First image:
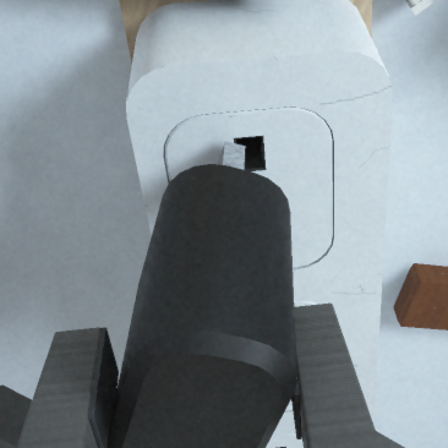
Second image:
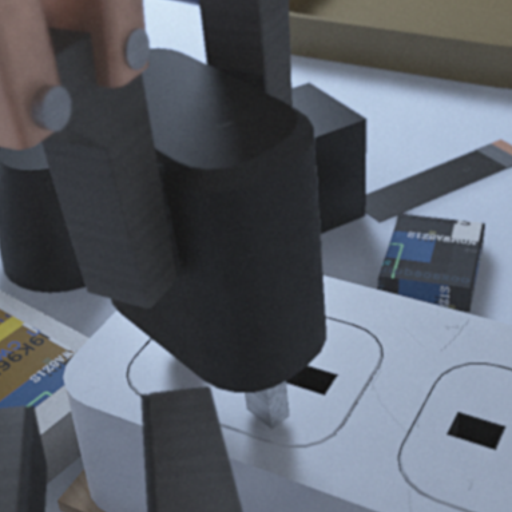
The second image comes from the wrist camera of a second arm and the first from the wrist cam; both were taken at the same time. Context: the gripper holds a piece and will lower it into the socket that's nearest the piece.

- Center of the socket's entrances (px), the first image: [254, 199]
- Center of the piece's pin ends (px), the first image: [216, 198]
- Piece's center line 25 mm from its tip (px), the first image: [208, 284]
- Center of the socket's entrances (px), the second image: [254, 360]
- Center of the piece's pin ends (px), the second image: [225, 381]
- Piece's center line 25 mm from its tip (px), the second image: [208, 273]
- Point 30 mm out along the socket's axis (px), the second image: [244, 222]
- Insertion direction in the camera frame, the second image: [0.07, 0.80, 0.59]
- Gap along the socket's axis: 0.9 mm
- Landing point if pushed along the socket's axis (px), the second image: [226, 384]
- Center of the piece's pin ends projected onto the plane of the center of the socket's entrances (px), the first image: [216, 196]
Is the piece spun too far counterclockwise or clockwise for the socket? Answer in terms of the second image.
Clockwise
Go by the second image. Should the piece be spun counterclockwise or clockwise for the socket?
Counterclockwise
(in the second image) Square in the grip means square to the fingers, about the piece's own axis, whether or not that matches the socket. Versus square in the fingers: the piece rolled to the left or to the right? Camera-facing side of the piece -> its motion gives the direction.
Left
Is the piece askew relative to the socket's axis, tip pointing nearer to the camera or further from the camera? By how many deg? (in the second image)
4 deg further
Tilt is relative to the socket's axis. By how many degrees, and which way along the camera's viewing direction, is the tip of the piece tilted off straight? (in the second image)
4° away from the camera
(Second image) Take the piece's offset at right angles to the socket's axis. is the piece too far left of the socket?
yes
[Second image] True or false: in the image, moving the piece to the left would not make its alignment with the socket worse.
False
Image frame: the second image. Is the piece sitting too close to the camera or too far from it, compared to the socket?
Too close
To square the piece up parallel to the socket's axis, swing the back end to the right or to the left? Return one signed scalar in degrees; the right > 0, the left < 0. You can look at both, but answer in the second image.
2
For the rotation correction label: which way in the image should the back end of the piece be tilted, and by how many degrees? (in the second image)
Right, 2°
